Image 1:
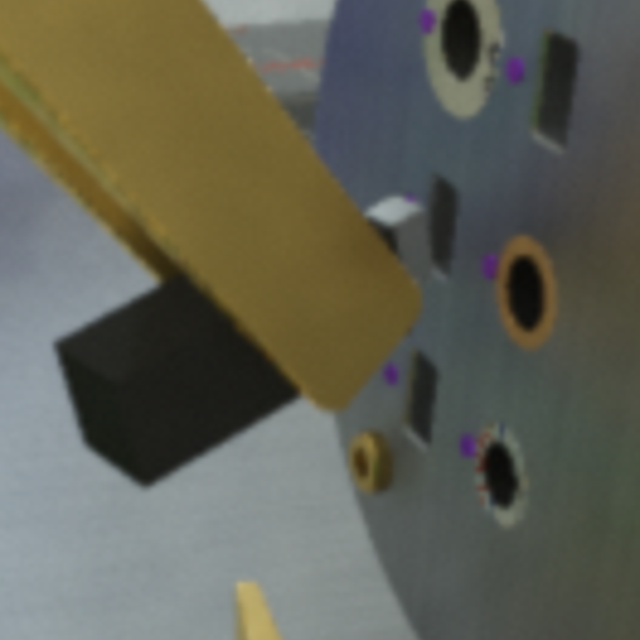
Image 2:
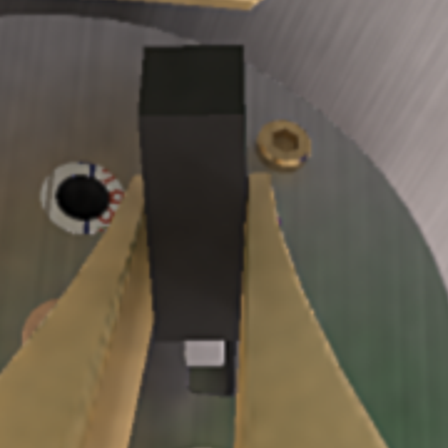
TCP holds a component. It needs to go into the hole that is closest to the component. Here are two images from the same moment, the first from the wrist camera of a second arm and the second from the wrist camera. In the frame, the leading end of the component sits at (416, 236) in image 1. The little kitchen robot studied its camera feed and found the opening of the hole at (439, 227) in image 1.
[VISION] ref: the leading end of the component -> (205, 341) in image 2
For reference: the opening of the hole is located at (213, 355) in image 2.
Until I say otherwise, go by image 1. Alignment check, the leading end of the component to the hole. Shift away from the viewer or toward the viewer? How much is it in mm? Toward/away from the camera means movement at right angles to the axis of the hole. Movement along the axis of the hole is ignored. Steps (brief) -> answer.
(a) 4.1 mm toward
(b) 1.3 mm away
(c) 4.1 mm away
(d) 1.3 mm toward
Image 1: tip at (416, 236), hole at (439, 227)
Image 2: tip at (205, 341), hole at (213, 355)
Let g be the gap along the axis, d the offset away from image 1's camera, and s the offset downward in image 1
s ≈ 0.5 mm
In image 1 it looks 2.0 mm out along the axis: 0.89 g + 0.47 d = 2.0
In image 2 it looks -1.3 mm across the axis (right is positive): 0.75 d - 0.66 s = -1.3
Solving: g = 2.9 mm, d = -1.3 mm
Answer: b

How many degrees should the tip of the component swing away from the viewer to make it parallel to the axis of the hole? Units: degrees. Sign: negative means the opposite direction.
-6
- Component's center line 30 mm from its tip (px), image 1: (126, 400)
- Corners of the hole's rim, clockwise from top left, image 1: (432, 174), (457, 192), (447, 280), (422, 261)
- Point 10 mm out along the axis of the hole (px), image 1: (333, 238)
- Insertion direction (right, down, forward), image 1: [0.93, -0.13, 0.34]
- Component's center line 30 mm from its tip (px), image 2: (193, 103)
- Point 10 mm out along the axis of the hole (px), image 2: (233, 309)
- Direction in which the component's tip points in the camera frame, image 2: [0.00, 0.81, 0.59]
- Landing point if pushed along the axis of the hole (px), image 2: (200, 354)
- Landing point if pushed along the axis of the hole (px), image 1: (447, 233)
